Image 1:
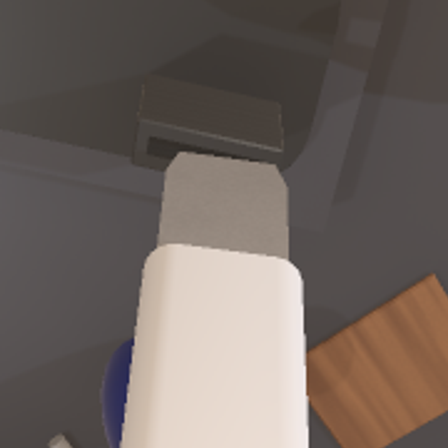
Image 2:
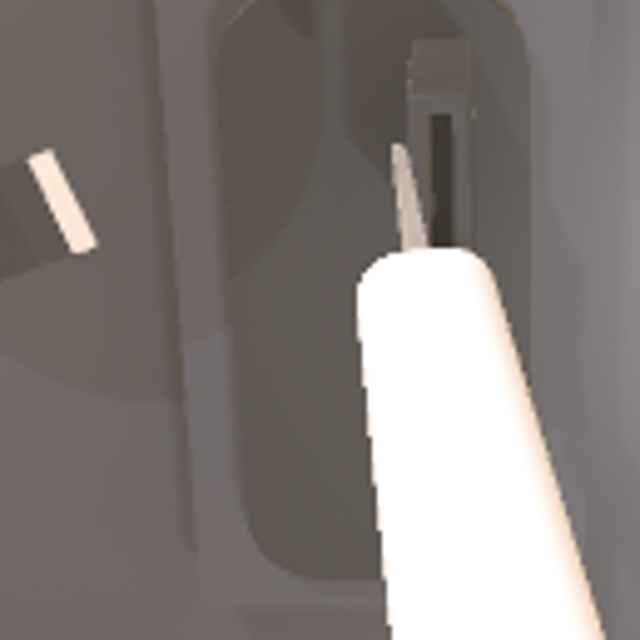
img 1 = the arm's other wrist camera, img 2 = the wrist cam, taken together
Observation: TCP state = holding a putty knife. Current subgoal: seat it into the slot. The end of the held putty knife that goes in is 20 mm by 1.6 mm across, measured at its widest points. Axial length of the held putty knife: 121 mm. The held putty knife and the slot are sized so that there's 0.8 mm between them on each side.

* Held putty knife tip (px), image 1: (227, 160)
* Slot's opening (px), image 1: (207, 158)
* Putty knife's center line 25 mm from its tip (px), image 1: (223, 235)
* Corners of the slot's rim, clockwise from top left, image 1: (149, 135), (268, 161), (263, 180), (145, 154)
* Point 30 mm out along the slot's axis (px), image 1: (204, 225)
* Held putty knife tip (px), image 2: (403, 209)
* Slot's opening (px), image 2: (440, 197)
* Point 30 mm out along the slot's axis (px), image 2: (436, 295)
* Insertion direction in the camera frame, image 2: [0.02, -0.34, 0.94]
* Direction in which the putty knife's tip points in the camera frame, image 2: [-0.09, -0.33, 0.94]
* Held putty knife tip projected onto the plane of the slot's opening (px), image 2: (406, 176)
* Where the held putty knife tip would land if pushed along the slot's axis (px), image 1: (227, 137)
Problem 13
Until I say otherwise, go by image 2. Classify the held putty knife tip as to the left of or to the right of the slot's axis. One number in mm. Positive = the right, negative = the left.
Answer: -4.4
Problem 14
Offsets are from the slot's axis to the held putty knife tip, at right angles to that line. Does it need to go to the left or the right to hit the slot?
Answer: right
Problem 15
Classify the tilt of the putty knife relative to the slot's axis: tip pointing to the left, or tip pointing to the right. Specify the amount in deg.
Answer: Left, 6.0°
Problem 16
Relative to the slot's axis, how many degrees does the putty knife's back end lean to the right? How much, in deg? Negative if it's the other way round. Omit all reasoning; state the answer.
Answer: 6.0
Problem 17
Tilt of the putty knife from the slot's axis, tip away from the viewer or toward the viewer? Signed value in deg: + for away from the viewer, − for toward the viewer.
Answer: 0.8
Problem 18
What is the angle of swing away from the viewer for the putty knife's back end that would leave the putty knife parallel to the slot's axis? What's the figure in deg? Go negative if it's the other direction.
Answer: 0.8
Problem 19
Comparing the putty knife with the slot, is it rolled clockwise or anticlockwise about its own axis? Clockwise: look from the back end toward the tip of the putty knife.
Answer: Anticlockwise
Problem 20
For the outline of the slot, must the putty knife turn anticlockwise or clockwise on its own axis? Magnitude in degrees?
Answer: Clockwise, 4.4°
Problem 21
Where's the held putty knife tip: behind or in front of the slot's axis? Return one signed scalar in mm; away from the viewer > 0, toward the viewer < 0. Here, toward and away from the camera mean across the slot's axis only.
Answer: -2.4
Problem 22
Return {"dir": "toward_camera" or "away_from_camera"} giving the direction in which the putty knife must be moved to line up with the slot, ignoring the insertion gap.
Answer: {"dir": "away_from_camera"}
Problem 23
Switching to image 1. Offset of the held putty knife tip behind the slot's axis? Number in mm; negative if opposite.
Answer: -3.6
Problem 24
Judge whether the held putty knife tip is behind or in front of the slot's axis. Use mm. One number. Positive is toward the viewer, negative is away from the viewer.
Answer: 3.6
